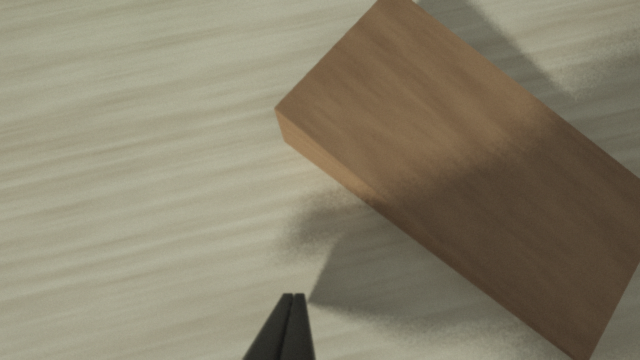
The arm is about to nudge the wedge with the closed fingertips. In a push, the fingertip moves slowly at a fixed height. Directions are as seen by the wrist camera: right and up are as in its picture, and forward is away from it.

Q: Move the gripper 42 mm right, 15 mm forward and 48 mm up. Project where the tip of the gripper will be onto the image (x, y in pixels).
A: (429, 140)

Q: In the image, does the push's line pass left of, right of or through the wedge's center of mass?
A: Through it

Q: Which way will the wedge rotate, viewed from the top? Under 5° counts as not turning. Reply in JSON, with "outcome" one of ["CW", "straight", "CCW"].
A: {"outcome": "straight"}

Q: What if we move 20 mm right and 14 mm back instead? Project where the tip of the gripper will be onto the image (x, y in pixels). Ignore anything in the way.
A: (375, 330)

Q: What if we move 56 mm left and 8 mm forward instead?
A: (110, 297)
